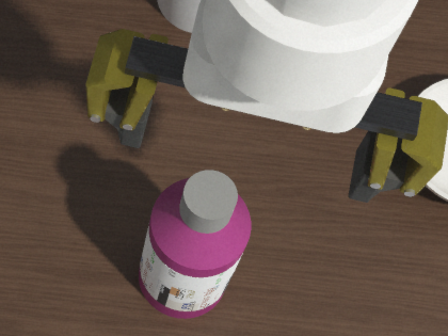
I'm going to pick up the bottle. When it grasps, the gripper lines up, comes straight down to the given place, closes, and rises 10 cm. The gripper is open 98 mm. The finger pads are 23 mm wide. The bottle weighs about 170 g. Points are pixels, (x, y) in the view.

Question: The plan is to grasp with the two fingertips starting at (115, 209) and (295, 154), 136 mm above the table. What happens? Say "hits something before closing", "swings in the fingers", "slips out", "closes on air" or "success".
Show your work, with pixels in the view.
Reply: Way in: clear.
Between the pads: nothing. They close 9 mm short of it.
Answer: closes on air
